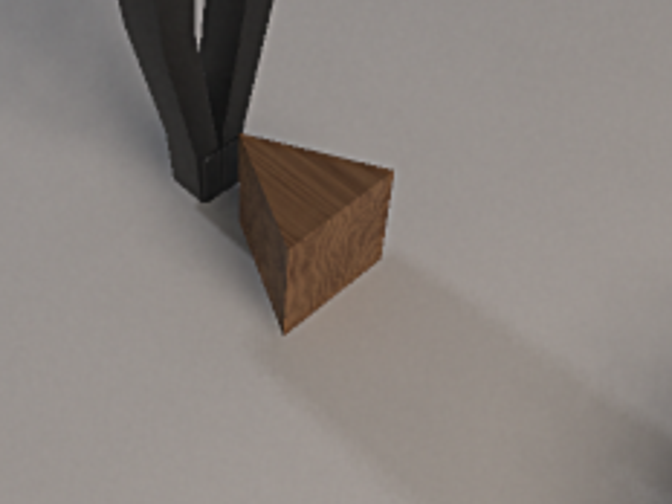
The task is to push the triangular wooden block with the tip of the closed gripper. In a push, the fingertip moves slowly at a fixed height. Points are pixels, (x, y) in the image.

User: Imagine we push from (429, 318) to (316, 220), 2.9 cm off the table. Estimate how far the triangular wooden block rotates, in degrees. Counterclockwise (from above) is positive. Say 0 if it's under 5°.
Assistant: 0
